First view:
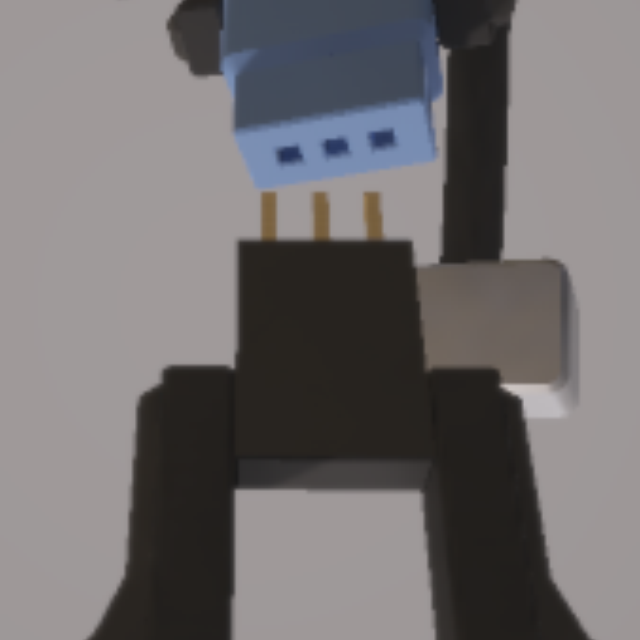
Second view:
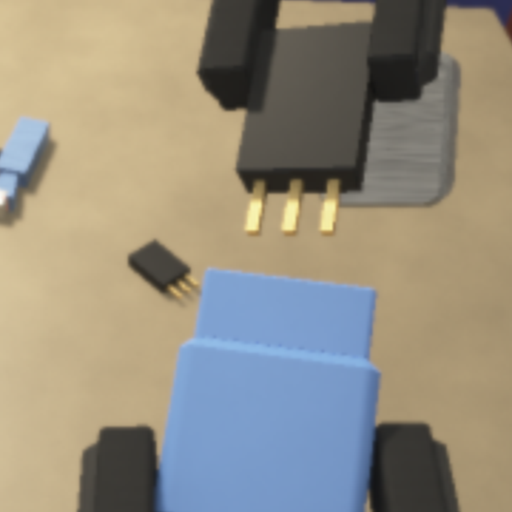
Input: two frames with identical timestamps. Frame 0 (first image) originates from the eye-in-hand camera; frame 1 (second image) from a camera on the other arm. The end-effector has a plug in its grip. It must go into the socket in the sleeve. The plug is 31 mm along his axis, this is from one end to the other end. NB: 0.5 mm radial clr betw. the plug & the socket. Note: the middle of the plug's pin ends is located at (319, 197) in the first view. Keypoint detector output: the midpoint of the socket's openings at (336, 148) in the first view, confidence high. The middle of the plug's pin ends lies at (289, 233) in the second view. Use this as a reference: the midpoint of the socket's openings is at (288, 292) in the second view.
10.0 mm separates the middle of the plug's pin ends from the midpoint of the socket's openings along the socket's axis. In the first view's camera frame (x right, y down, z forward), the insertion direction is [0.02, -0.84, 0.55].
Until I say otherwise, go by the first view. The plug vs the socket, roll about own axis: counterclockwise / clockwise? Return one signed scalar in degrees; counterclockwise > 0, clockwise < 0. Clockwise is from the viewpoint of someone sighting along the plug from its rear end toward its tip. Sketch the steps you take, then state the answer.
Across its tip, its midline runs from (260, 196) to (378, 197)
Matched to the socket, that would run from (262, 207) to (378, 187)
So it's rolled about 16° clockwise
So: -16
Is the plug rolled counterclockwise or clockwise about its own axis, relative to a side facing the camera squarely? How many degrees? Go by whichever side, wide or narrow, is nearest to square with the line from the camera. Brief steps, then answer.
Across its tip, its midline runs from (260, 196) to (378, 197)
Square to the camera, that would run from (261, 200) to (379, 194)
So it's rolled about 5° clockwise
So: Clockwise, 5 degrees
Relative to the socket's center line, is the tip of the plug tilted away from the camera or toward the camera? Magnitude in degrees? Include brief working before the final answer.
Tip at (319, 197)
30 mm back along its center line: (332, 468)
If it were straight, that would be at (328, 475)
The difference has a component of 6.3 px toward the camera
At about 4.96 px/mm, that's 6.3 / 4.96 = 1.3 mm
Its rear end leans asin(1.3 / 30) = 2° that way, so its tip points away from the camera
So: Away, 2 degrees
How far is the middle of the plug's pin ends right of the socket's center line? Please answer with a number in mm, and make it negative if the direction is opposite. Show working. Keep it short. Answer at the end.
Tip at (319, 197), socket at (336, 148)
Gap along the axis ≈ 10.0 mm
Pushed straight in, it lands at (317, 122)
Its miss has a component of 17.8 px left
Scale that way ≈ 9.51 px/mm
Offset = 17.8 / 9.51 = 1.9 mm
So: -1.9
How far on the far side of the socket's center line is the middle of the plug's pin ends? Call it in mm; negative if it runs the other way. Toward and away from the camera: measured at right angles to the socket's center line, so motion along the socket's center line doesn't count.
-4.2
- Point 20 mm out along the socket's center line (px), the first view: (342, 303)
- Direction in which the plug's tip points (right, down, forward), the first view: [0.01, -0.81, 0.58]
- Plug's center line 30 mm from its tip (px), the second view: (321, 43)
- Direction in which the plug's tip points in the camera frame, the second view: [-0.18, 0.95, -0.26]
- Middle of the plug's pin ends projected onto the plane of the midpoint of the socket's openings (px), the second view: (279, 303)
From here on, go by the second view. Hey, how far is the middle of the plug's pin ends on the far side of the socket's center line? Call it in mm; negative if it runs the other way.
4.5
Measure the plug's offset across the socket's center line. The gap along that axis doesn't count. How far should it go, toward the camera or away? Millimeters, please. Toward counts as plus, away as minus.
+4.5 mm
